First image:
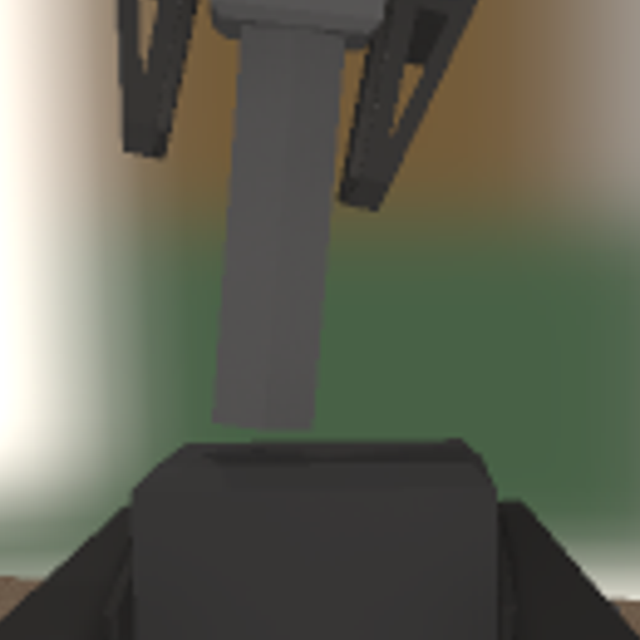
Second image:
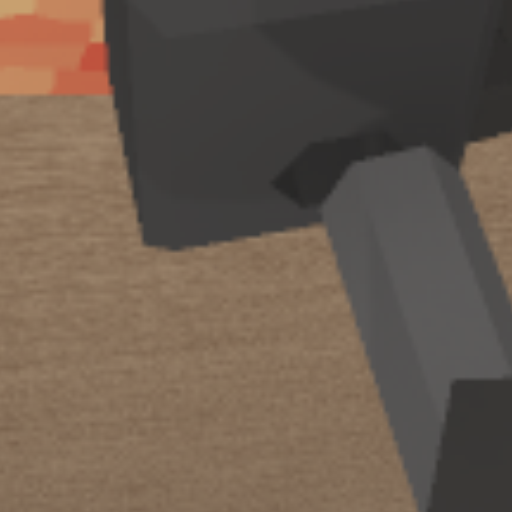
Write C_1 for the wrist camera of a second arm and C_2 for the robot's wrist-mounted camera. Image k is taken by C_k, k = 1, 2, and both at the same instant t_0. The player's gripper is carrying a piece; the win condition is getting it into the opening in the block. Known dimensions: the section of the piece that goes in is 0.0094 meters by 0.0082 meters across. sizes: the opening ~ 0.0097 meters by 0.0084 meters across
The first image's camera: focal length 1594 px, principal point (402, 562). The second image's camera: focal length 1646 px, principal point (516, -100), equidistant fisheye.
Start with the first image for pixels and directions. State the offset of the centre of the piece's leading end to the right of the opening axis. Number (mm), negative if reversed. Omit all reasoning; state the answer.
1
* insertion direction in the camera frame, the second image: [-0.30, -0.76, 0.58]
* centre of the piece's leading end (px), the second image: (391, 191)
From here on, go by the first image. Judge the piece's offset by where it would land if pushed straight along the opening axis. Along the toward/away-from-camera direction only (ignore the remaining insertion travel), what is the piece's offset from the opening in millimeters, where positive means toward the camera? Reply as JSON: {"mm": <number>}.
{"mm": 3}
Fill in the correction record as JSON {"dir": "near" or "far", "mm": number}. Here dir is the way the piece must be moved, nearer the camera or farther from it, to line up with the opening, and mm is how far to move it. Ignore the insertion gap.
{"dir": "far", "mm": 3}
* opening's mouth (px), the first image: (252, 454)
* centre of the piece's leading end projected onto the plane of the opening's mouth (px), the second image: (380, 155)
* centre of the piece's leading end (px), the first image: (262, 424)
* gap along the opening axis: 3 mm
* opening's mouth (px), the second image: (342, 170)
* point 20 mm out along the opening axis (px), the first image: (245, 211)
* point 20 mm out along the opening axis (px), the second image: (428, 453)
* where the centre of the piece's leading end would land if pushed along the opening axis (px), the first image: (263, 457)
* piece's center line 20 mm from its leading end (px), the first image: (281, 176)
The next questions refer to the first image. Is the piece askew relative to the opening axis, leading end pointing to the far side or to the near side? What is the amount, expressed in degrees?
0.7° to the far side
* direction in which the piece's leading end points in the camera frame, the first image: [-0.09, 0.98, 0.17]
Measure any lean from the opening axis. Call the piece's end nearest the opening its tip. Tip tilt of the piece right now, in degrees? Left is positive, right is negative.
+6.1°
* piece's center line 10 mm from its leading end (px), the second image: (437, 322)
